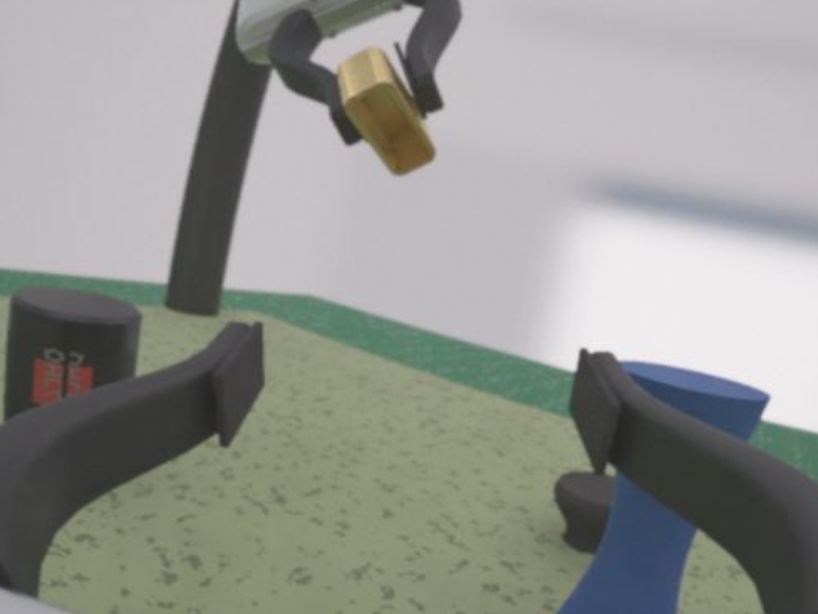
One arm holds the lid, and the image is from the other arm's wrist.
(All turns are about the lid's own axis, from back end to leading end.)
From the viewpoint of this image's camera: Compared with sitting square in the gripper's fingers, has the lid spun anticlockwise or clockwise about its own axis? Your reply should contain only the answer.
Anticlockwise
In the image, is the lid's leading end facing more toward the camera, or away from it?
Toward
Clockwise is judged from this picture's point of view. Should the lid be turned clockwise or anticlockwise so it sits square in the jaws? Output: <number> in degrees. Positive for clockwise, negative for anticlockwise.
7
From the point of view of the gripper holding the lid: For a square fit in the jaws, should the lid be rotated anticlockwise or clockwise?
Anticlockwise
